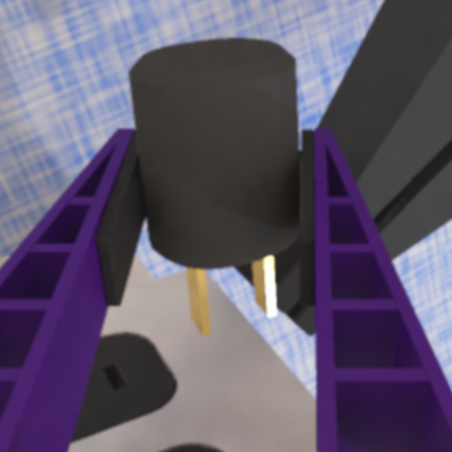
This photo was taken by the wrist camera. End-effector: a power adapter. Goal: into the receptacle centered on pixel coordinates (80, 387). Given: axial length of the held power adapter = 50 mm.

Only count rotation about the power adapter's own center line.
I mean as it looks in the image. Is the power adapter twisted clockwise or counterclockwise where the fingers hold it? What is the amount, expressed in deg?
counterclockwise, 26.3 degrees
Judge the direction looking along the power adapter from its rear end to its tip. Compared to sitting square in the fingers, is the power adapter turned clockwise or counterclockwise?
counterclockwise
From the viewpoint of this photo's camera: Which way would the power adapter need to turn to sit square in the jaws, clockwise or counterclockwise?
clockwise
